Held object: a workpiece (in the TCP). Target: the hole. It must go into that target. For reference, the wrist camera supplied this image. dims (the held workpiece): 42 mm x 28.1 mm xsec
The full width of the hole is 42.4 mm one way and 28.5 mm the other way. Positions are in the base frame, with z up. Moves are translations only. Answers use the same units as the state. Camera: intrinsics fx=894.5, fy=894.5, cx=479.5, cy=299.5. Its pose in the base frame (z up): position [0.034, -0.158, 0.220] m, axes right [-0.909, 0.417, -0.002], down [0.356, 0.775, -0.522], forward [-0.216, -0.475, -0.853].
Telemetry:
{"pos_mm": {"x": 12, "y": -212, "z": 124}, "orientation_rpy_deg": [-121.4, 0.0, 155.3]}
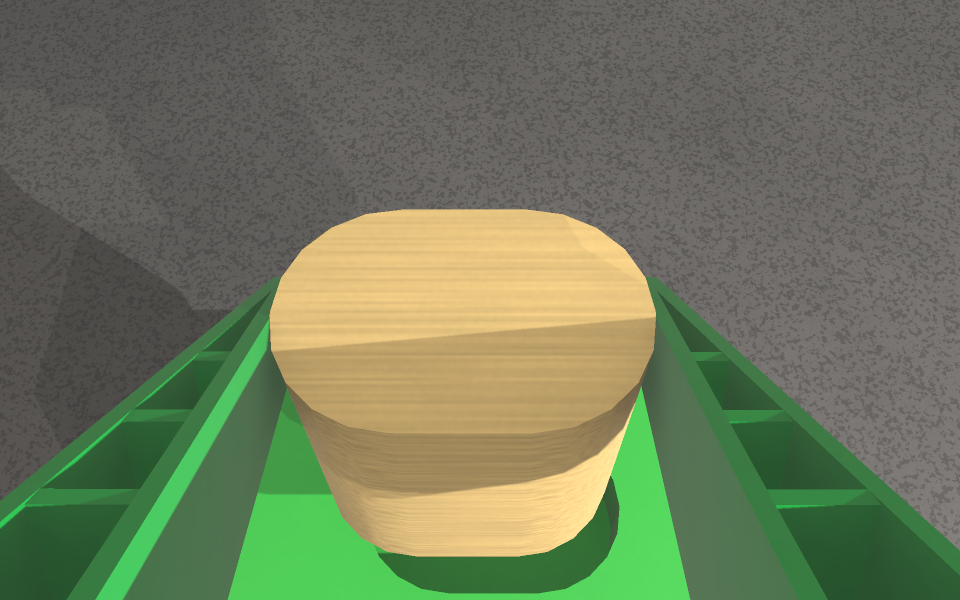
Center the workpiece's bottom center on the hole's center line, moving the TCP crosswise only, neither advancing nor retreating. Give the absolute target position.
{"x": 9, "y": -210, "z": 124}
